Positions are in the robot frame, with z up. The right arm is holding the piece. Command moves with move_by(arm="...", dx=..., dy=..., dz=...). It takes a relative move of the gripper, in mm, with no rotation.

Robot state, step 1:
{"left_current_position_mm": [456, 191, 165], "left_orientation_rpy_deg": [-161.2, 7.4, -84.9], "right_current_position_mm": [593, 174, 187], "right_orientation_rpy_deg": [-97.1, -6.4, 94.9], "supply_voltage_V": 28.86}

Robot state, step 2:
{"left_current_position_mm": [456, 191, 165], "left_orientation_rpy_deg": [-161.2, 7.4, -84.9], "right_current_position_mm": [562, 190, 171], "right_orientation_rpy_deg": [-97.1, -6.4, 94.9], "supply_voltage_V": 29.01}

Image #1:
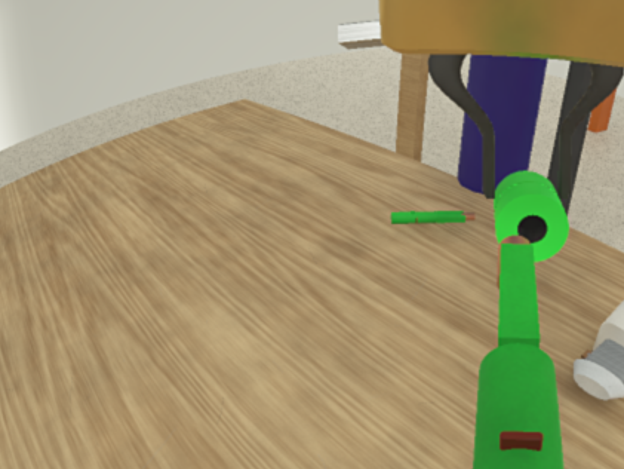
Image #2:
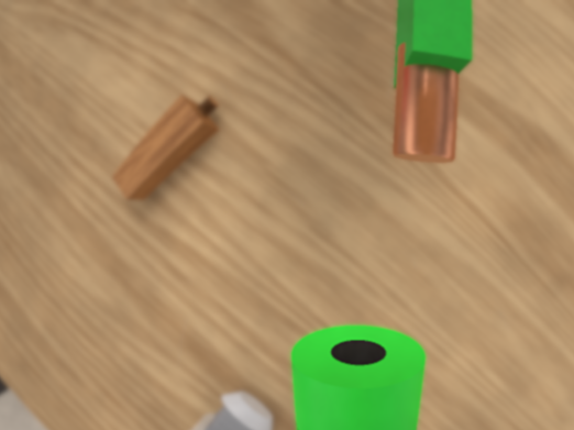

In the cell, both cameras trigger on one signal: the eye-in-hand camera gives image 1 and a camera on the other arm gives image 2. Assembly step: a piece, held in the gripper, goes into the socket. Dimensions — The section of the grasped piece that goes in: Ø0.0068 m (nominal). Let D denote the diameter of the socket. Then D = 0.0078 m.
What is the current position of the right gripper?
[562, 190, 171]
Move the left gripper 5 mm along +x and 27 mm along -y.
move_by(arm="left", dx=5, dy=-27, dz=0)
